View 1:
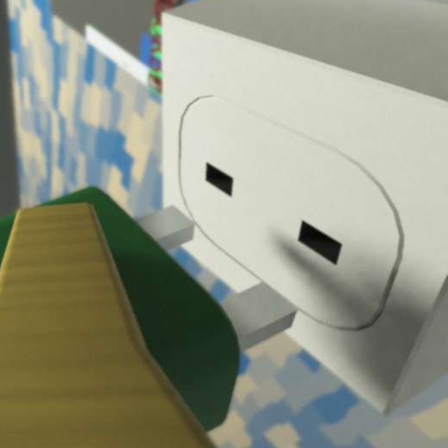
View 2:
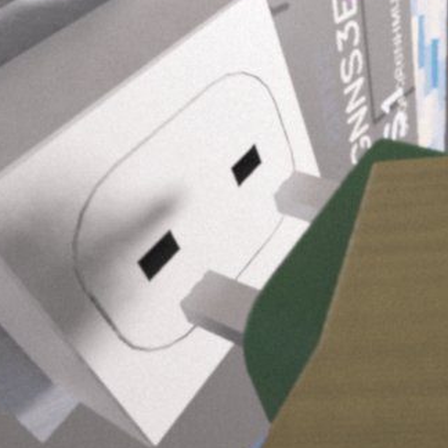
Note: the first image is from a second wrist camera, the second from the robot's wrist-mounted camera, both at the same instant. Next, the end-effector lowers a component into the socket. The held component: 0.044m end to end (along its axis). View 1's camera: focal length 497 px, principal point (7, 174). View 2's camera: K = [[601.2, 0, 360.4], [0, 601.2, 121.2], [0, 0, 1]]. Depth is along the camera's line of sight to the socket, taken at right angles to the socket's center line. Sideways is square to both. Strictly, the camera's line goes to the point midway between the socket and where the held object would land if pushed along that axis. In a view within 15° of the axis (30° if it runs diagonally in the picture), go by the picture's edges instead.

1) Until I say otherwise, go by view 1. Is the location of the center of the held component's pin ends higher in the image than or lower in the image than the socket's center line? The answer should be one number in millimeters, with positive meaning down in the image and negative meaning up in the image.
5
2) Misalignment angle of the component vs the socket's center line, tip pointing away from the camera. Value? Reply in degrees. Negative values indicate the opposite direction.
2
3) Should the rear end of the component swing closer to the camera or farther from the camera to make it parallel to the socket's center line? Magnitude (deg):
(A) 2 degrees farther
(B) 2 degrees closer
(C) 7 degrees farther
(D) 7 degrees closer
A
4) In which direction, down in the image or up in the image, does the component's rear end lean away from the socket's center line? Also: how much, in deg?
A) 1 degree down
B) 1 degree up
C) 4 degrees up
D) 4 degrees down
C
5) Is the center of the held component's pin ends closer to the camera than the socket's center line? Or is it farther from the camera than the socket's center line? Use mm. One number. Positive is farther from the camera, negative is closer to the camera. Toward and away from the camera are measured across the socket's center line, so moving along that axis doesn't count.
-1
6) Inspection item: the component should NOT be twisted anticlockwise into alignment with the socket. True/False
False
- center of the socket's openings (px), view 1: (264, 207)
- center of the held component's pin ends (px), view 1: (227, 257)
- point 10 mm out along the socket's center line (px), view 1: (220, 230)
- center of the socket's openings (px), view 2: (206, 207)
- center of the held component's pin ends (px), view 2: (243, 237)
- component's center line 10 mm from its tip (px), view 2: (298, 257)
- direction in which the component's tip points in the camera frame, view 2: [-0.88, -0.20, 0.44]
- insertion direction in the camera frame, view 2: [-0.85, -0.17, 0.50]
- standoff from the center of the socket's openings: 12 mm
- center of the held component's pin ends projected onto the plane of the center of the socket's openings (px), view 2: (185, 217)
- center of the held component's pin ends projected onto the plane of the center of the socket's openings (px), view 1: (282, 228)
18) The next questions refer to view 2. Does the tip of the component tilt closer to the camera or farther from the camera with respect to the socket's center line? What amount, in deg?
4 degrees closer
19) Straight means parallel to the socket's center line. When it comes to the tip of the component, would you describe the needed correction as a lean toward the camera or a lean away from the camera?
Away
